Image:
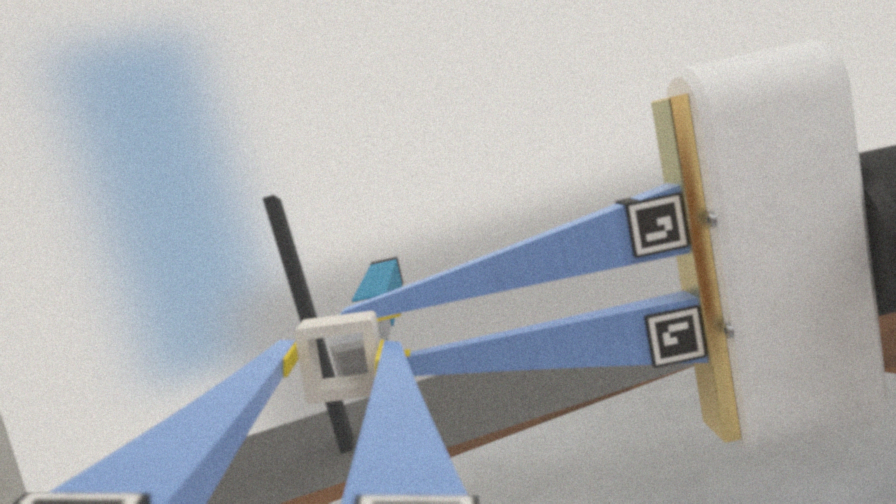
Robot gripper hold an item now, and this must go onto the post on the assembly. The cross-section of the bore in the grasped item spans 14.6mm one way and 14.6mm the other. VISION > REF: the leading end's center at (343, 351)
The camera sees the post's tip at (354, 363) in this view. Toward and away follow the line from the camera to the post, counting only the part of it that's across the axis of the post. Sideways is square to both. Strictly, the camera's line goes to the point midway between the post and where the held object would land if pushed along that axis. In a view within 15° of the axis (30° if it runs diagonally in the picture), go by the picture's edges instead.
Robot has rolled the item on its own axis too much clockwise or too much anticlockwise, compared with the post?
clockwise
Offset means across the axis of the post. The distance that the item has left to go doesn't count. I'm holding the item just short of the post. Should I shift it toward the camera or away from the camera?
I should shift it away from the camera.
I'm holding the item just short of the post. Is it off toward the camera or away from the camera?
It's off toward the camera.
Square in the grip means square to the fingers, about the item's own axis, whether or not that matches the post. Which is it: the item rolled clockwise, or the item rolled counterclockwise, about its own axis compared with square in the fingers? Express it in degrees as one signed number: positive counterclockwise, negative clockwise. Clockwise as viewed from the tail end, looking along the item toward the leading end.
8
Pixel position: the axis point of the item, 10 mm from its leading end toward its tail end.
(339, 361)
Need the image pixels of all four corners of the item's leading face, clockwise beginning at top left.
(301, 320), (375, 310), (385, 381), (313, 390)
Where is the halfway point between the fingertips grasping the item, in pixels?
(340, 347)
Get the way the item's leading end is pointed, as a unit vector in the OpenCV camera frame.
[-0.02, -0.15, 0.99]
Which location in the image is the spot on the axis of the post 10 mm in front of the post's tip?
(350, 375)
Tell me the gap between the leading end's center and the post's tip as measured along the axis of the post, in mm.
1.1
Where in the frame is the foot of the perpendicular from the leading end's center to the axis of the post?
(353, 365)
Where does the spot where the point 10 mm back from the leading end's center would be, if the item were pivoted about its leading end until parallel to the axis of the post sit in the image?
(339, 361)
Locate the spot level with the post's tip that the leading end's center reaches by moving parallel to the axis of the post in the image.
(344, 349)
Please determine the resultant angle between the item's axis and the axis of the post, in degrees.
0
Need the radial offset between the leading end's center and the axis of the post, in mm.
4.9
